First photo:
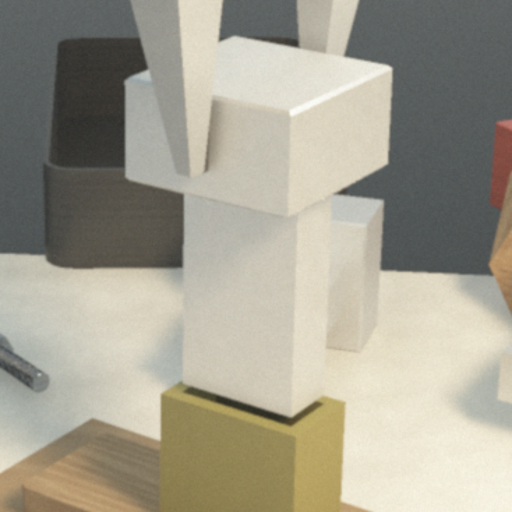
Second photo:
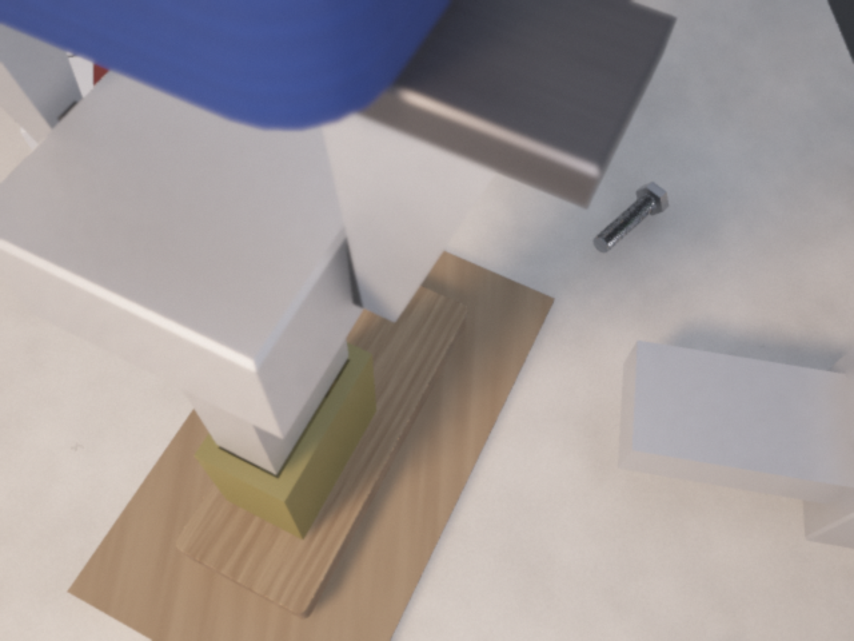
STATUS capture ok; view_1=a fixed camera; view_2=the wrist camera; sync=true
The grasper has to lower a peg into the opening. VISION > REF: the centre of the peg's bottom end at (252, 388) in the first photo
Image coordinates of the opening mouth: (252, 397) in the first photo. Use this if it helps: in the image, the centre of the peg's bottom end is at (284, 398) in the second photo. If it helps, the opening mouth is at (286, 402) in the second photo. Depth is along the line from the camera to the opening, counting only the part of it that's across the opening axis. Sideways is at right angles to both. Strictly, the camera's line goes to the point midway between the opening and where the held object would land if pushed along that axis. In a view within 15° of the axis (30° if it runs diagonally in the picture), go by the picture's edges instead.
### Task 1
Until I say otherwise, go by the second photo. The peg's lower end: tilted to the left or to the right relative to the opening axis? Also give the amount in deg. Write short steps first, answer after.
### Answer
Lower end at (284, 398)
50 mm back along its center line: (253, 310)
If it were straight, that would be at (254, 310)
The difference has a component of 0.6 px to the left
At about 4.69 px/mm, that's 0.6 / 4.69 = 0.1 mm
Its back end leans asin(0.1 / 50) = 0° that way
Final answer: 0°
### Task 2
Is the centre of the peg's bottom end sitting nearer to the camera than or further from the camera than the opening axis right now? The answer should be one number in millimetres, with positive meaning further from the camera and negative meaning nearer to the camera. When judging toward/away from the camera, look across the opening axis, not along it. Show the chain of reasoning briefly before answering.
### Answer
The second photo: lower end at (284, 398), opening at (286, 402)
The first photo: lower end at (252, 388), opening at (252, 397)
Let g be the gap along the axis, d the offset away from the second photo's camera, and s the offset to the right in the second photo
s ≈ 0.0 mm
In the second photo it looks 1.1 mm out along the axis: 0.4 g + 0.92 d = 1.1
In the first photo it looks 2.7 mm out along the axis: 0.9 g - 0.12 d + 0.42 s = 2.7
Solving: g = 3.0 mm, d = -0.1 mm
Final answer: -0.1
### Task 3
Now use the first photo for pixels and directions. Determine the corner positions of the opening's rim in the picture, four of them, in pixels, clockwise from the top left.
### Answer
(181, 392), (216, 370), (324, 403), (291, 426)
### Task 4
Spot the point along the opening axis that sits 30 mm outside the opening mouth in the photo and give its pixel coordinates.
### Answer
(254, 306)
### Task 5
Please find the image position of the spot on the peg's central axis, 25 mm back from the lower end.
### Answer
(254, 312)
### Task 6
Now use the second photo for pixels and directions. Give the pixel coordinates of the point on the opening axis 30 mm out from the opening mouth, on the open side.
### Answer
(270, 356)
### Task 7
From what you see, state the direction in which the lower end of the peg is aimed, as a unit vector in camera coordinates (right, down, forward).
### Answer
[-0.04, 0.47, 0.88]
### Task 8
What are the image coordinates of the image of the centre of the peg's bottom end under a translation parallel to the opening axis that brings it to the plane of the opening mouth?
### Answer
(286, 402)
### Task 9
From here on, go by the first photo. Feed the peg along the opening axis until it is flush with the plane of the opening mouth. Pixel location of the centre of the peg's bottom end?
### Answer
(252, 397)
